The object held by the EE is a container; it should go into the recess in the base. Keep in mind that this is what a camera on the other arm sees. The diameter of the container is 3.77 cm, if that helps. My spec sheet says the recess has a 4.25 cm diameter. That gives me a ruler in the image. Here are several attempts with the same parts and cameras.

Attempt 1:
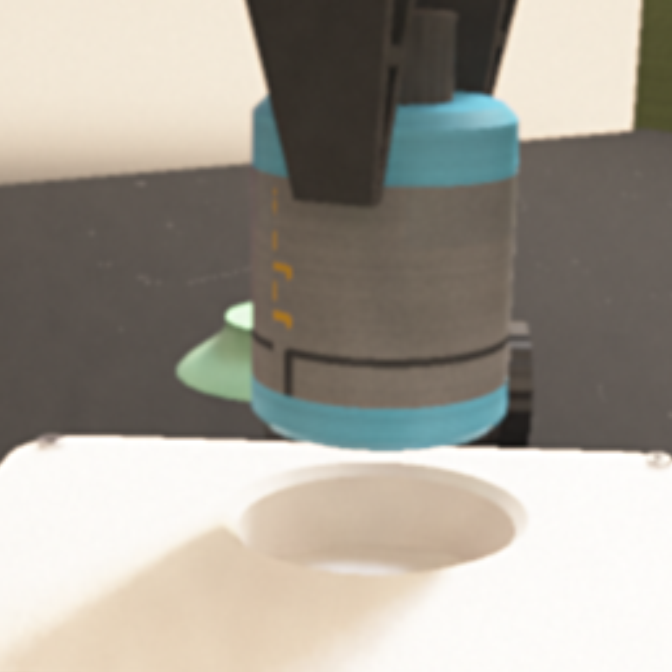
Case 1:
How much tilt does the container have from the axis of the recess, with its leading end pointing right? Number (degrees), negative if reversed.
0.0
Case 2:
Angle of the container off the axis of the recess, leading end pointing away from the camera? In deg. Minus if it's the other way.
0.0
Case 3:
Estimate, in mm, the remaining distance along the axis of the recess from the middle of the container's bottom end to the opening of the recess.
15.3 mm

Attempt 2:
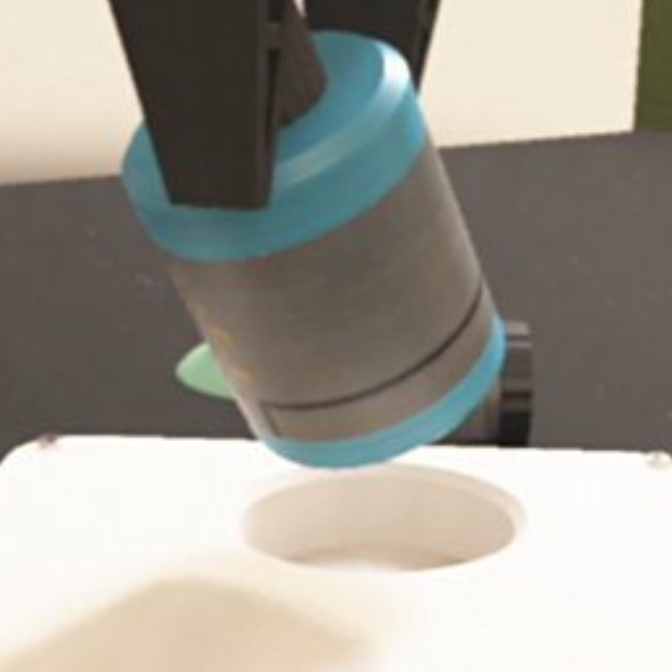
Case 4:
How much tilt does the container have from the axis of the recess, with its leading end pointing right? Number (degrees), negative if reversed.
20.0
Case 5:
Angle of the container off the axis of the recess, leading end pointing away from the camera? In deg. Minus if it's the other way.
22.7
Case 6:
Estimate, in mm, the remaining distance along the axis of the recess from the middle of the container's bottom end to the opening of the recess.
22.9 mm

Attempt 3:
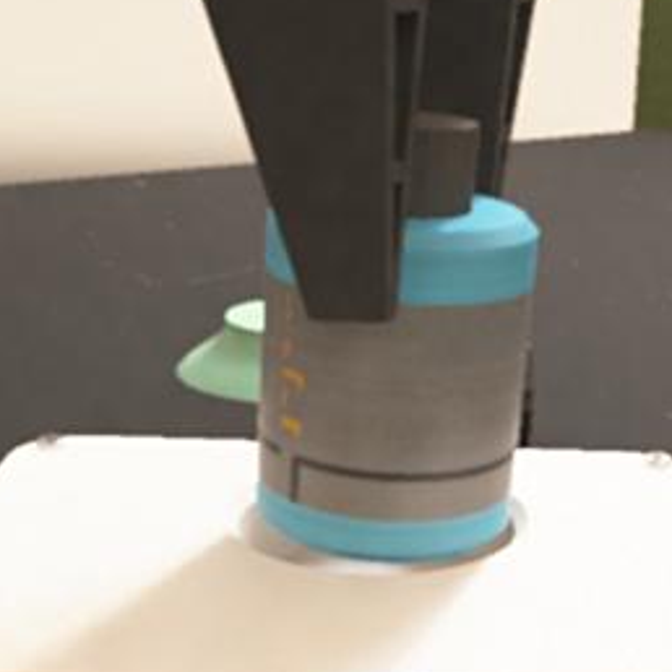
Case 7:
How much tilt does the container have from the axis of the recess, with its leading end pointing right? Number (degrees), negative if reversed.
-2.6
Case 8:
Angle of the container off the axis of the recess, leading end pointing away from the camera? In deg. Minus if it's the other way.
0.5
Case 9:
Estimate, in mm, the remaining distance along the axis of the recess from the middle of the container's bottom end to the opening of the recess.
1.4 mm

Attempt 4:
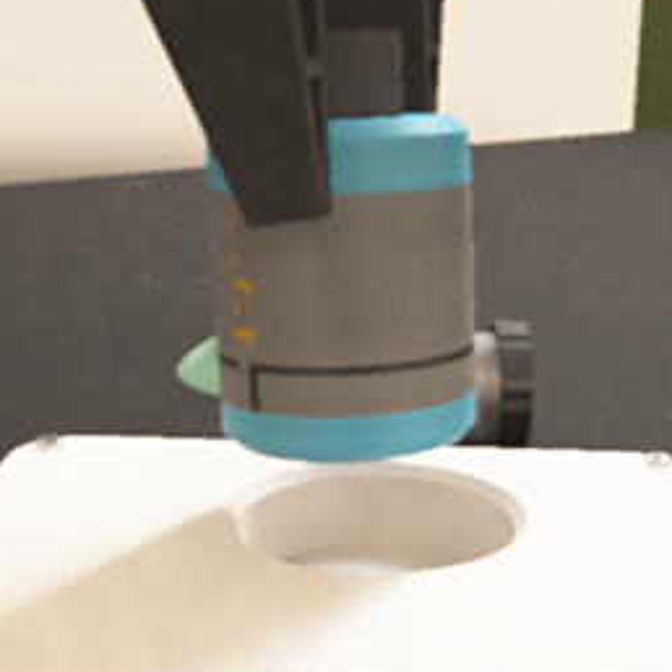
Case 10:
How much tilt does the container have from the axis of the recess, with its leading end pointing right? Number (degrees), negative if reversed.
3.4
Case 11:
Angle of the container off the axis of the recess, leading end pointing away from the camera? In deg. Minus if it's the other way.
-4.9
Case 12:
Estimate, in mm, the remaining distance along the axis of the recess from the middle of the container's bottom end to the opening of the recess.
12.1 mm

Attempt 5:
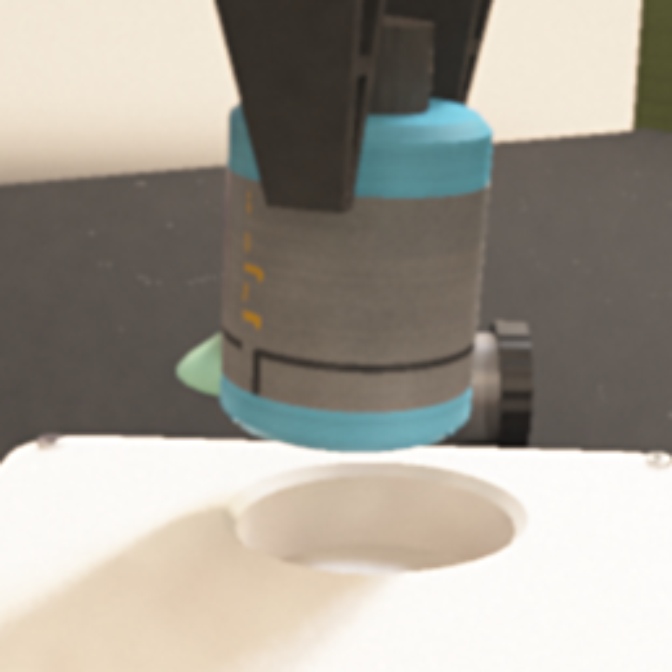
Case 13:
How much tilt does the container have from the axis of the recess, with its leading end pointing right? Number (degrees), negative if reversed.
-2.3
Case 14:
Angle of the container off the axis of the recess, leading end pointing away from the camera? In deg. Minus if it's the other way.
1.6
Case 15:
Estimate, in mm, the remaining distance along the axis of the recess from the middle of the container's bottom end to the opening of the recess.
14.0 mm

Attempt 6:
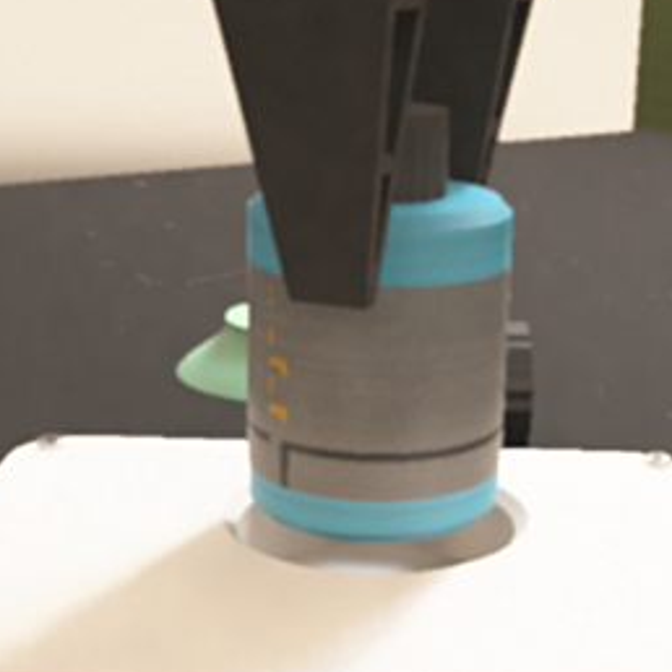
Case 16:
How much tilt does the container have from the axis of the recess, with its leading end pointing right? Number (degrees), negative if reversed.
0.0
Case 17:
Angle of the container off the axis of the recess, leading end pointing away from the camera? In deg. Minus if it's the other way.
0.0
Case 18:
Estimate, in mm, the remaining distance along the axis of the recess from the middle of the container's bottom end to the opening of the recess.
2.2 mm

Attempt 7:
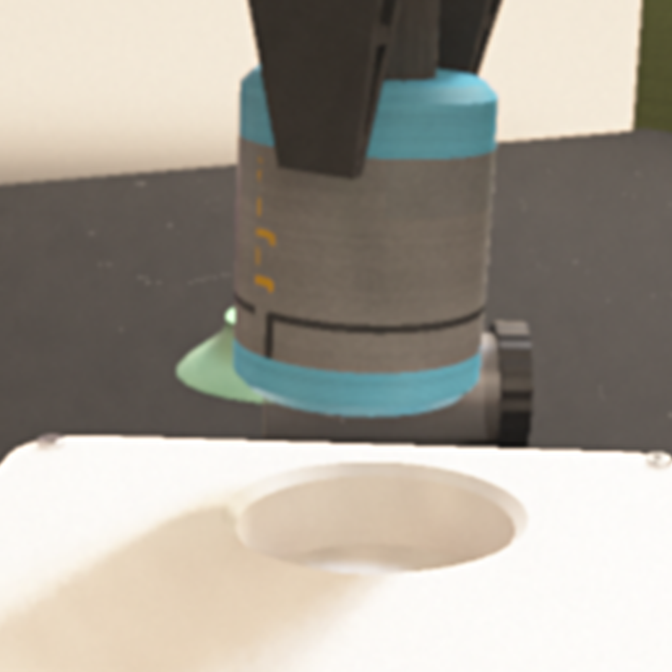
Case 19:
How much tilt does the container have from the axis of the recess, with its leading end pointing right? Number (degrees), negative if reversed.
-1.6
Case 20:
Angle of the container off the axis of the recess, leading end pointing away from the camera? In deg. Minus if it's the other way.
0.7
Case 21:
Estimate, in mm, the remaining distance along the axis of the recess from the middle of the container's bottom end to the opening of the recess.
18.0 mm

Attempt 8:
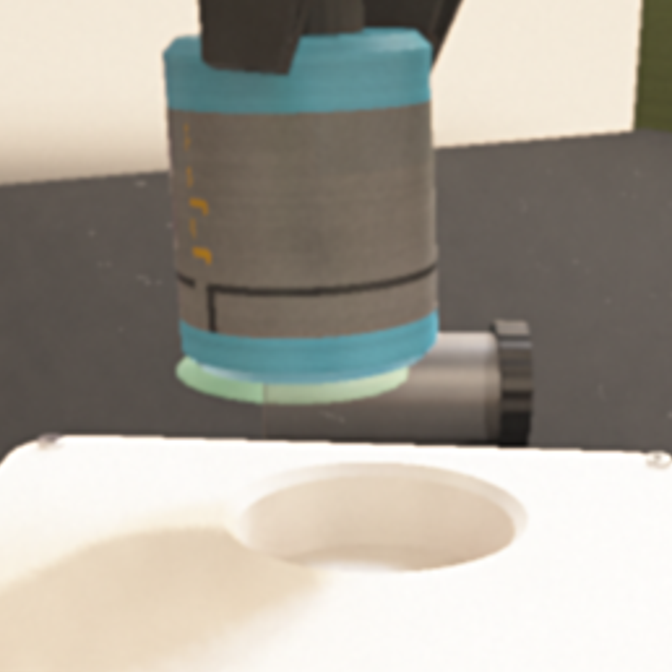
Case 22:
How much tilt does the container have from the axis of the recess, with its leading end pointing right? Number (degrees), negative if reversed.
3.1
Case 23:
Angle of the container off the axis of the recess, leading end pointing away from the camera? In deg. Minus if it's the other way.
-1.1
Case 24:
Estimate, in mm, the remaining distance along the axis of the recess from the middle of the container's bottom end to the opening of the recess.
23.6 mm
